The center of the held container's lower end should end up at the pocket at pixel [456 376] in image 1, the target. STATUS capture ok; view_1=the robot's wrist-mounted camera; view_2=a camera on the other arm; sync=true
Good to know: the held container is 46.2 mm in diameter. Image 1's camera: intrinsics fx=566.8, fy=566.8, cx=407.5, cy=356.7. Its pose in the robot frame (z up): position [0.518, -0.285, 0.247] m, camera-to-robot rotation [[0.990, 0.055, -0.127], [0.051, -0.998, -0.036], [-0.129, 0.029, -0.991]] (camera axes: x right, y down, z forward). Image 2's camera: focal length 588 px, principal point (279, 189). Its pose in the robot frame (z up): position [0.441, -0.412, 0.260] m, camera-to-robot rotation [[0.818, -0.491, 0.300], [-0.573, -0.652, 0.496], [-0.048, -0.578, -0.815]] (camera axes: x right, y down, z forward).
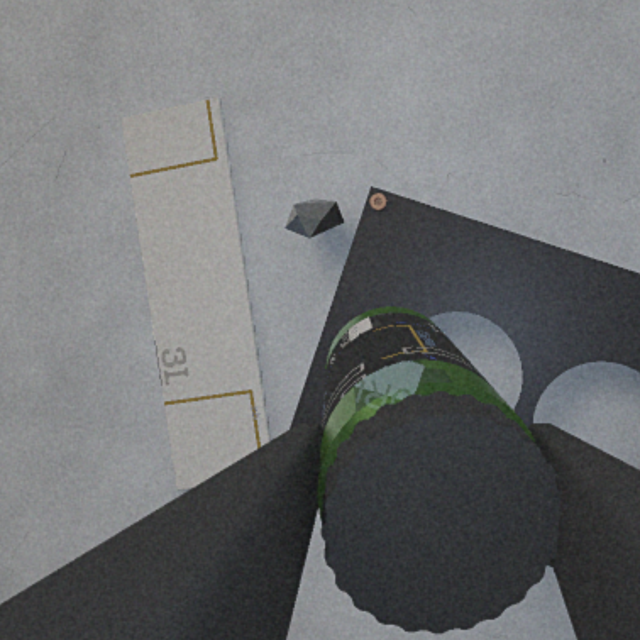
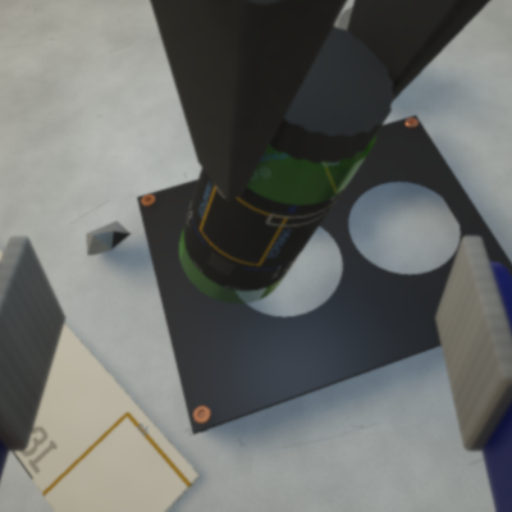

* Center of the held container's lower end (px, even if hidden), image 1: (390, 368)
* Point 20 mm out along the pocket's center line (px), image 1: (453, 380)
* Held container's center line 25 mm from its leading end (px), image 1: (397, 388)
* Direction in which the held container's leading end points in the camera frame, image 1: [-0.12, -0.24, 0.96]
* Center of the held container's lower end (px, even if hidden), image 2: (233, 254)
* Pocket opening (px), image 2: (285, 262)
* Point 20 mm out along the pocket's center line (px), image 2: (283, 241)
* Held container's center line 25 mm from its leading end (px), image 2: (247, 224)
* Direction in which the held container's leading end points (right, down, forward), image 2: [-0.28, 0.54, 0.79]
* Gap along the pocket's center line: 28.0 mm
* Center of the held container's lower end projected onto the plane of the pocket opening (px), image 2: (240, 283)
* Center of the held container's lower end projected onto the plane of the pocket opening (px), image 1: (401, 365)
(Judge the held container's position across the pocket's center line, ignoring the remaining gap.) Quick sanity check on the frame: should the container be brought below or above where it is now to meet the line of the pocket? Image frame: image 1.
Below
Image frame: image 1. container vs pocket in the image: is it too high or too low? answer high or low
high
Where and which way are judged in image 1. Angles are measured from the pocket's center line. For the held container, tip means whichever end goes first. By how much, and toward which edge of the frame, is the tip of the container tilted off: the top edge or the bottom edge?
12° toward the top edge
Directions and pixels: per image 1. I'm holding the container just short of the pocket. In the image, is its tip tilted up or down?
Up
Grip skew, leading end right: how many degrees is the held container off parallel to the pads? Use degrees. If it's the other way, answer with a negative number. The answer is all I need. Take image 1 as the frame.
-7
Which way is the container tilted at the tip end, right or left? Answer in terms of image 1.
Left
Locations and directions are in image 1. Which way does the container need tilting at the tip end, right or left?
Right
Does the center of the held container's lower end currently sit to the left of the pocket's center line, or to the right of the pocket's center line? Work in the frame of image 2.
Left
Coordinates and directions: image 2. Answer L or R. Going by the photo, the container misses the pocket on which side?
L
